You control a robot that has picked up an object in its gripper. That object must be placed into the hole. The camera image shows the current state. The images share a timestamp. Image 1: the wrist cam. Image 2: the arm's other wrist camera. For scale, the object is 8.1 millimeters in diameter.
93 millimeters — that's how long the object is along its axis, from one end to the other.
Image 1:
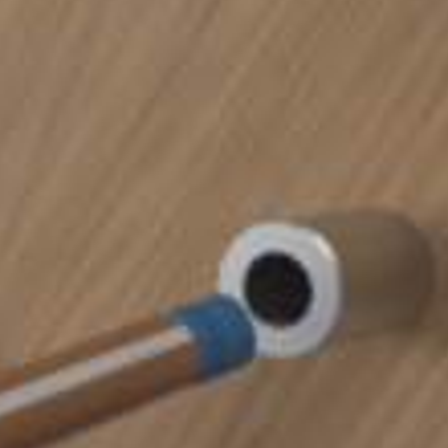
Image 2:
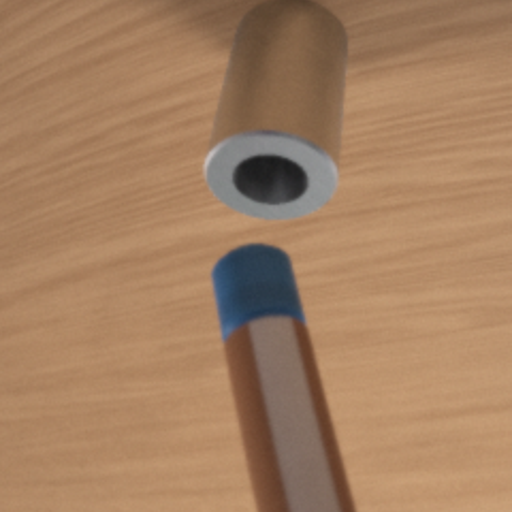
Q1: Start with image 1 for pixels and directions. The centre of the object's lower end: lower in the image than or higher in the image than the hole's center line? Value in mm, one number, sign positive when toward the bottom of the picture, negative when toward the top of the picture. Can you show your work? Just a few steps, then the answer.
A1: Leading end at (232,328), hole at (276,289)
Gap along the axis ≈ 13.8 mm
Pushed straight in, it lands at (295,313)
Its miss has a component of 27.0 px toward the bottom of the picture
Scale that way ≈ 9.03 px/mm
Offset = 27.0 / 9.03 = 3.0 mm
So: 3.0

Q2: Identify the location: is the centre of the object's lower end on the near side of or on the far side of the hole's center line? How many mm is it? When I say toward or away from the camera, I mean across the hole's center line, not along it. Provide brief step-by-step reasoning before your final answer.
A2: Image 1: leading end at (232,328), hole at (276,289)
Image 2: leading end at (249,262), hole at (270,180)
Let g be the gap along the axis, d the offset away from image 1's camera, and s the offset downward in image 1
s ≈ 3.0 mm
In image 1 it looks 5.3 mm out along the axis: 0.48 g + 0.87 d - 0.02 s = 5.3
In image 2 it looks 8.4 mm out along the axis: 0.76 g + 0.12 d - 0.64 s = 8.4
Solving: g = 13.8 mm, d = -1.5 mm
So: 1.5 mm to the near side

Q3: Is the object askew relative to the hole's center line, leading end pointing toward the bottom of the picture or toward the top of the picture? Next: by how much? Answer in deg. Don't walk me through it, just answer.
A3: 6° up

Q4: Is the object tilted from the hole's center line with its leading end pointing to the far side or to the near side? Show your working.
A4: If it were straight, the object would be seen about 31° from end-on
It's seen about 46° from end-on
Its back end leans 46 - 31 = 15° to the far side, so its leading end points to the near side
So: near side
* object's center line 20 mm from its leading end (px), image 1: (91,384)
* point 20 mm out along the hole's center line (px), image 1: (181,309)
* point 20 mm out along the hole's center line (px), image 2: (251,332)
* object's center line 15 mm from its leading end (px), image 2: (278,394)
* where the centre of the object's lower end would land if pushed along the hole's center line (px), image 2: (264,161)

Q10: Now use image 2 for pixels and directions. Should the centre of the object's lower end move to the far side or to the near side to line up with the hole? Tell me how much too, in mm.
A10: 3.2 mm to the far side

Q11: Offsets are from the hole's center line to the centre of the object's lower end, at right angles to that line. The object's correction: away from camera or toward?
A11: Away from the camera.
